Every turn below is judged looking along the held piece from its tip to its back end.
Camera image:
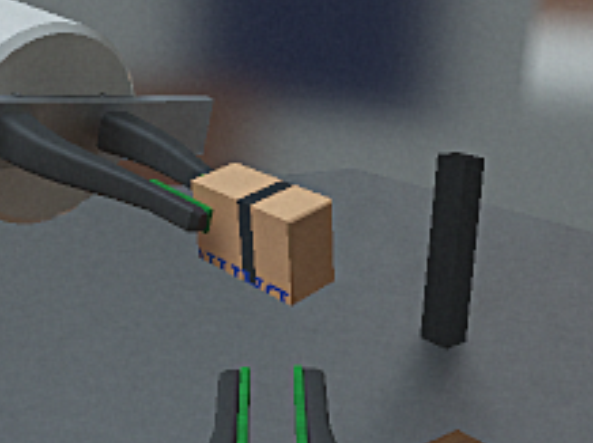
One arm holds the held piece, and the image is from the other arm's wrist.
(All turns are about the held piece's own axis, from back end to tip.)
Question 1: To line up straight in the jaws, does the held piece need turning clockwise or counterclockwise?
Clockwise
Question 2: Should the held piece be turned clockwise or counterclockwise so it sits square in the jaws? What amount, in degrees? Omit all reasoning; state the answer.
16.3 degrees clockwise
